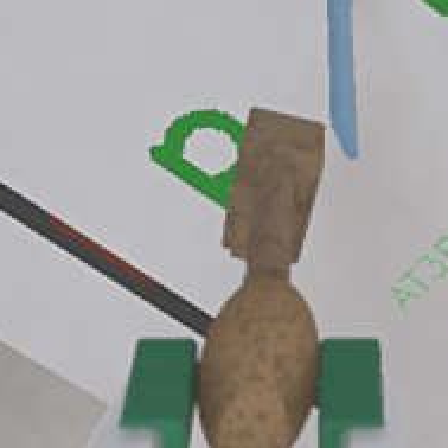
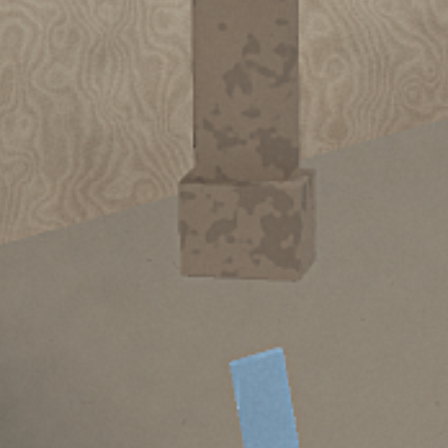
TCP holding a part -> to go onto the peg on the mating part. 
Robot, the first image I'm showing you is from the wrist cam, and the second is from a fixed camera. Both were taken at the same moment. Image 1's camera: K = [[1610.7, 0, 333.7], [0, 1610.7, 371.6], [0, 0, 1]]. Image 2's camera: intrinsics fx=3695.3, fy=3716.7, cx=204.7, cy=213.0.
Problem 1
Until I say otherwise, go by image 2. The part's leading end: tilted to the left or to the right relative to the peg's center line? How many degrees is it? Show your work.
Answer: Leading end at (248, 268)
30 mm back along its center line: (245, 73)
If it were straight, that would be at (215, 77)
The difference has a component of 30.3 px to the right
At about 6.7 px/mm, that's 30.3 / 6.7 = 4.5 mm
Its tail end leans asin(4.5 / 30) = 9° that way, so its leading end points to the left
Final answer: left, 9°

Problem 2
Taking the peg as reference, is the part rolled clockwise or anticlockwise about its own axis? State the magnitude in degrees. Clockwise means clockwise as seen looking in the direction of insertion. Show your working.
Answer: Across its leading end, its midline runs from (188, 265) to (308, 271)
Matched to the peg, that would run from (191, 276) to (304, 261)
So it's rolled about 37° clockwise
Final answer: clockwise, 37°

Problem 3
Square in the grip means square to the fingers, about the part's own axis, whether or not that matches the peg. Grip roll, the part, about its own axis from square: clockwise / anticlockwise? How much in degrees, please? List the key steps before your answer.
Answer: Across its leading end, its midline runs from (188, 265) to (308, 271)
Square in the fingers, that would run from (186, 269) to (309, 267)
So it's rolled about 14° clockwise
Final answer: clockwise, 14°

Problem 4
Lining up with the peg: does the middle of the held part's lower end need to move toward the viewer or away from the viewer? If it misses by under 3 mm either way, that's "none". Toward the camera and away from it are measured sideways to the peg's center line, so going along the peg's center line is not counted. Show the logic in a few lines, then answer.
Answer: Image 2: leading end at (248, 268), peg at (256, 356)
Image 1: leading end at (275, 167), peg at (344, 138)
Let g be the gap along the axis, d the offset away from image 2's camera, and s the offset to the right in image 2
s ≈ 1.1 mm
In image 2 it looks 13.3 mm out along the axis: 0.95 g + 0.3 d = 13.3
In image 1 it looks -11.2 mm across the axis (right is positive): -1.0 d + 0.01 s = -11.2
Solving: g = 10.5 mm, d = 11.2 mm
Final answer: toward

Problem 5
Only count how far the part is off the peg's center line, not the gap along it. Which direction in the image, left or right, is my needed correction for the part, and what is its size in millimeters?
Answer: Left, 1.1 mm

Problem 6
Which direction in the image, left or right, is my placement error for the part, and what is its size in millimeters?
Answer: Right, 1.1 mm

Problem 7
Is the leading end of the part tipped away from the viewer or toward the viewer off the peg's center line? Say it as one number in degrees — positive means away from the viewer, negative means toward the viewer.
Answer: -1
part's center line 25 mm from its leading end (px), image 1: (270, 232)
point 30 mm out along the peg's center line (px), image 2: (223, 163)
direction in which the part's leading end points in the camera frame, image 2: [0.02, 0.97, 0.25]
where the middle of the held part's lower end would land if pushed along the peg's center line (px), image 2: (259, 333)
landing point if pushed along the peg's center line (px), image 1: (276, 134)

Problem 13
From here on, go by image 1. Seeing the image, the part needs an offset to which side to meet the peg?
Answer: The right

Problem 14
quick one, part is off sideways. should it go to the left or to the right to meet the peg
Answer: to the right

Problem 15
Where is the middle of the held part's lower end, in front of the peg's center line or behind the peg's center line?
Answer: in front

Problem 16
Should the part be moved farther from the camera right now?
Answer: Yes

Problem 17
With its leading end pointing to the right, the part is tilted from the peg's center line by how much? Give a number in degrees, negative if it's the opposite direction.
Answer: +1
